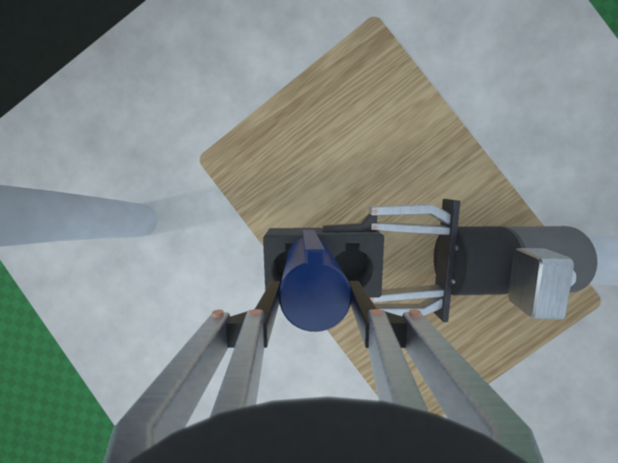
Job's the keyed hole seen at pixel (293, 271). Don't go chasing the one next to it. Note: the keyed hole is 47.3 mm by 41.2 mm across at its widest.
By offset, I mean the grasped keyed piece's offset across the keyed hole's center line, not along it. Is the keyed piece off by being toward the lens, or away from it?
Toward the lens, 16.4 mm.
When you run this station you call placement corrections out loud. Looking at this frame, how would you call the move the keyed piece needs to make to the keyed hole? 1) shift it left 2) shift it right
1
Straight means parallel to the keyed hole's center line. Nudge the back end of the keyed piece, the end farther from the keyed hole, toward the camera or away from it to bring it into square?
Away from it
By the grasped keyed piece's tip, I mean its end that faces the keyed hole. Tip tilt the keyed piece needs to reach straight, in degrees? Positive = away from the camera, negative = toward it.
-5.3°
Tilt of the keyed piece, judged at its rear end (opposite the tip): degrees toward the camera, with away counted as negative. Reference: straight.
5.3°
